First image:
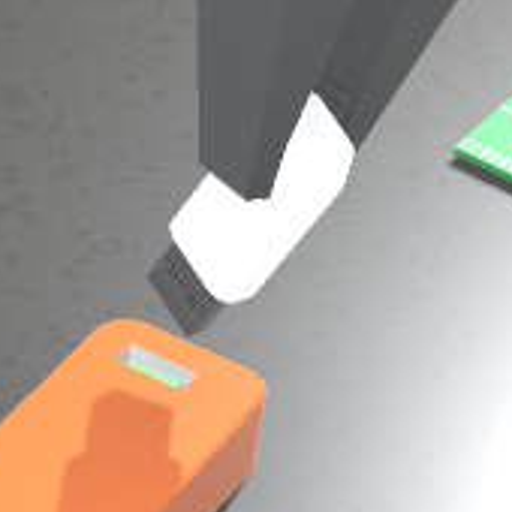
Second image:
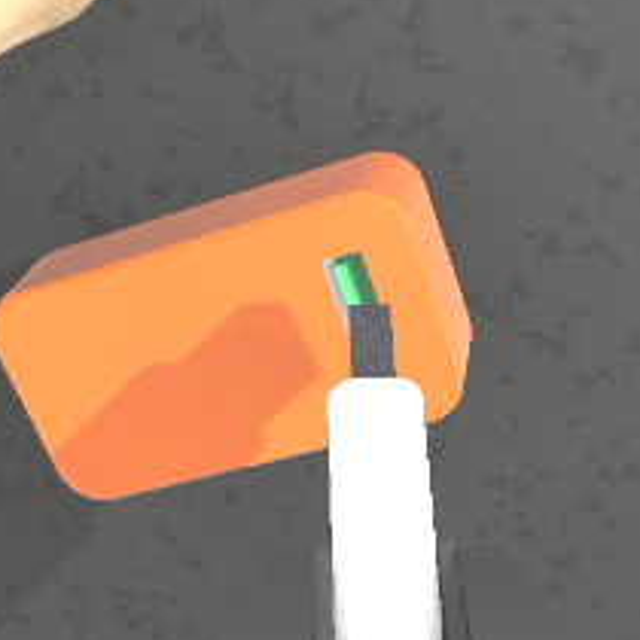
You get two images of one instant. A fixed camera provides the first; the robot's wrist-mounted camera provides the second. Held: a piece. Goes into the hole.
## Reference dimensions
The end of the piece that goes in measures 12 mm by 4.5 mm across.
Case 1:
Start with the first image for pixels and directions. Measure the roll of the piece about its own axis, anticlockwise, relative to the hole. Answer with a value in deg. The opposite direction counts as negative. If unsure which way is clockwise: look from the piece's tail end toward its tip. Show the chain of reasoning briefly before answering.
Across its tip, its midline runs from [155, 273] to [196, 334]
Matched to the hole, that would run from [147, 278] to [204, 329]
So it's rolled about 19° clockwise
Answer: -19

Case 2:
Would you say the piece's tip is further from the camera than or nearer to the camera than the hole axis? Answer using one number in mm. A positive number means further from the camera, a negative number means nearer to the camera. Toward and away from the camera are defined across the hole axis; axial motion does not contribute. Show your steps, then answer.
The first image: tip at [175, 304], hole at [156, 366]
The second image: tip at [370, 341], hole at [358, 304]
Let g be the gap along the axis, d the offset away from the first image's camera, and s the offset to the right in the first image
s ≈ 1.7 mm
In the first image it looks 10.0 mm out along the axis: 0.77 g + 0.64 d = 10.0
In the second image it looks 3.4 mm out along the axis: 0.41 g - 0.82 d + 0.41 s = 3.4
Solving: g = 11.1 mm, d = 2.3 mm
Answer: 2.3

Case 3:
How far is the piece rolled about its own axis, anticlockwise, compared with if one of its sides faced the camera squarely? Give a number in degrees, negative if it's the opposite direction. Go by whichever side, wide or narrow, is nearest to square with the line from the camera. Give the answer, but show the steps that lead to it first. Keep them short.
Across its tip, its midline runs from [155, 273] to [196, 334]
Square to the camera, that would run from [145, 279] to [205, 328]
So it's rolled about 24° clockwise
Answer: -24

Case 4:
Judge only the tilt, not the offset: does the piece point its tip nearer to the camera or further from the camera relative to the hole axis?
Further

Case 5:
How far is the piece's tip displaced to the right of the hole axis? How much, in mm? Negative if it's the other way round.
1.7

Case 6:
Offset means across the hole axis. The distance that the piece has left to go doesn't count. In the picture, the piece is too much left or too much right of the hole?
Too much right

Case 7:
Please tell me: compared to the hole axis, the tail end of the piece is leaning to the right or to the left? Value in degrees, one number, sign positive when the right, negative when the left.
23

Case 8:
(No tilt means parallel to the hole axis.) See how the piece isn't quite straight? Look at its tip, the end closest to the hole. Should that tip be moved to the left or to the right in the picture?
Right
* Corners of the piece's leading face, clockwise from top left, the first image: [144, 276], [165, 270], [206, 331], [186, 338]
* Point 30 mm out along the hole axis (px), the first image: [175, 215]
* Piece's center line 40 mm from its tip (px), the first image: [300, 149]
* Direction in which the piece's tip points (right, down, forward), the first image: [-0.42, 0.51, 0.75]
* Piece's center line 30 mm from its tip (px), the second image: [383, 574]
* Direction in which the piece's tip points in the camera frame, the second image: [-0.03, -0.80, 0.60]
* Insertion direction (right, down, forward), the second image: [0.15, -0.51, 0.85]
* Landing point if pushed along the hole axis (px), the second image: [382, 301]
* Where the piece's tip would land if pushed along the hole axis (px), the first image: [168, 358]

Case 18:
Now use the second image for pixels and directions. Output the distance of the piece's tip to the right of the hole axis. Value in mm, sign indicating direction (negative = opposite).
2.6

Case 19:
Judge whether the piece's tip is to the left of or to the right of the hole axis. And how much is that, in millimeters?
Right, 2.6 mm
